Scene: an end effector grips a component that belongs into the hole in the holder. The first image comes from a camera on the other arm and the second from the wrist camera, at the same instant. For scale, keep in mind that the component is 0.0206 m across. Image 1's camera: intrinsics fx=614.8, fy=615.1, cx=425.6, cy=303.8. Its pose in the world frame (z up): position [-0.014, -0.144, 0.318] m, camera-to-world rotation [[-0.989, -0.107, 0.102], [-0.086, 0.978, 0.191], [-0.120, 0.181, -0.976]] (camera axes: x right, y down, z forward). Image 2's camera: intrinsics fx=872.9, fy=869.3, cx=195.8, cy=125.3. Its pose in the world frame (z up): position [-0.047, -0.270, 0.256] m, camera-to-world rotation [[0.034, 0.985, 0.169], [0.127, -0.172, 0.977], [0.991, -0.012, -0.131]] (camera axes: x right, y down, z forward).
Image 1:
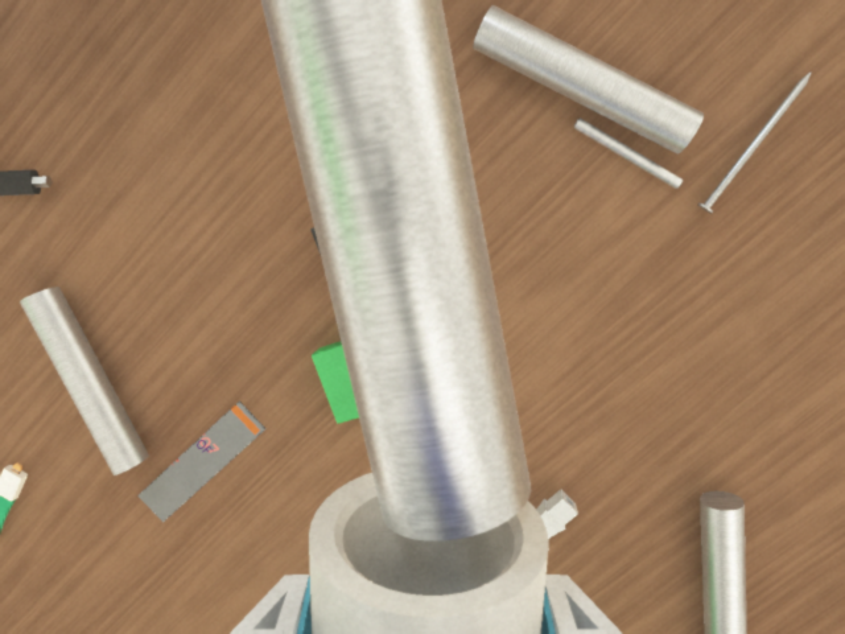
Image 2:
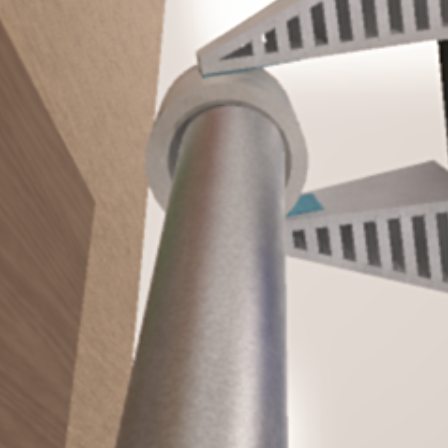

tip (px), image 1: (455, 496)
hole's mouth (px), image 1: (428, 526)
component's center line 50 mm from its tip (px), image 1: (377, 123)
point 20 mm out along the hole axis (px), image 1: (432, 397)
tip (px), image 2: (232, 152)
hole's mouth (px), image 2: (226, 163)
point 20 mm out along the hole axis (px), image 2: (226, 191)
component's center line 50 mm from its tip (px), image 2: (216, 313)
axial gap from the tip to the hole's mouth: 6.1 mm
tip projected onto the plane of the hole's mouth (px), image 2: (231, 145)
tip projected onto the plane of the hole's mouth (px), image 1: (454, 535)
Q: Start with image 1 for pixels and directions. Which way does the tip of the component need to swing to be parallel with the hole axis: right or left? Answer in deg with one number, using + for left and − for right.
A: 13
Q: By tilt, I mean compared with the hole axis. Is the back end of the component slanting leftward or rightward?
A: It slants leftward.
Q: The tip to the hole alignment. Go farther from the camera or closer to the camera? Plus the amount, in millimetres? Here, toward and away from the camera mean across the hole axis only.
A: farther, 1.5 mm
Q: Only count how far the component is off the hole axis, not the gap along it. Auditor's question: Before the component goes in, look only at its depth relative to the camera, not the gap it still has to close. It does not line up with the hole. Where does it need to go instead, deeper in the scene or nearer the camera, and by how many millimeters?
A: Deeper in the scene, 1.5 mm
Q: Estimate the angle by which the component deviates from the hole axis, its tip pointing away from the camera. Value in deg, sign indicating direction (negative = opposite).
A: -5
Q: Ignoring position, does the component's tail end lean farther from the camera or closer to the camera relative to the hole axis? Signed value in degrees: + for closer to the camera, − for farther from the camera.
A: -5
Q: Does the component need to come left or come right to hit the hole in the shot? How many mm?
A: Left, 3.6 mm
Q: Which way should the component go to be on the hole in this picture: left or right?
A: left
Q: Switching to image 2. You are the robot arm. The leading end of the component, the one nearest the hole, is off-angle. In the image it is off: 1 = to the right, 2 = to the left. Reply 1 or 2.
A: 1
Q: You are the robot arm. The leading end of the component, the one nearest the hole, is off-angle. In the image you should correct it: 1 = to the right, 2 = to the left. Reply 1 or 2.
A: 2
